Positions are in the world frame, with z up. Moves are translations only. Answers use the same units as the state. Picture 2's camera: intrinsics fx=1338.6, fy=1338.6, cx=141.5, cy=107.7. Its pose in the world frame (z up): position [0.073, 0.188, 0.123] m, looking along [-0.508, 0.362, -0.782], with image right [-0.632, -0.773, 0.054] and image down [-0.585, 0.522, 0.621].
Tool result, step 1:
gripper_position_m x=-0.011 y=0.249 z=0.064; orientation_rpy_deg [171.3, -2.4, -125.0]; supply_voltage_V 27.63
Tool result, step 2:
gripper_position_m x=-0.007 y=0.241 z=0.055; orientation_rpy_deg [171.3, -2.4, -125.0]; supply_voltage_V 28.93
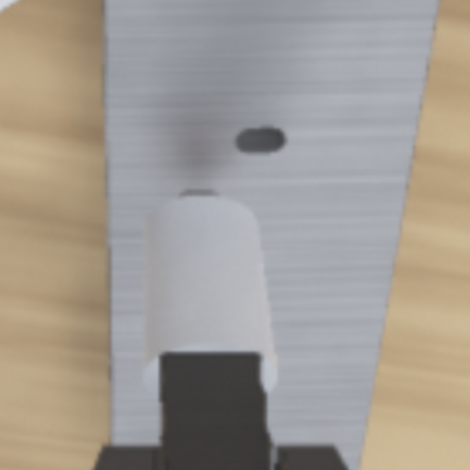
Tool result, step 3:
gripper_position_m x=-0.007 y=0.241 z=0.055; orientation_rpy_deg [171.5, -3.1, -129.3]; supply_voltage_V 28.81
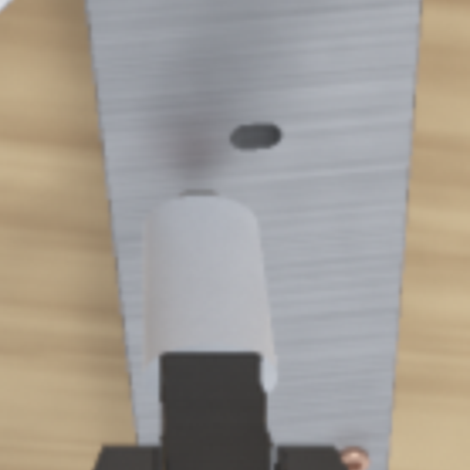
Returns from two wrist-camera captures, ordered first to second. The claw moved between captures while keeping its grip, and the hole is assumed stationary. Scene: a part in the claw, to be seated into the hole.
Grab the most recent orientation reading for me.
[171.5, -3.1, -129.3]
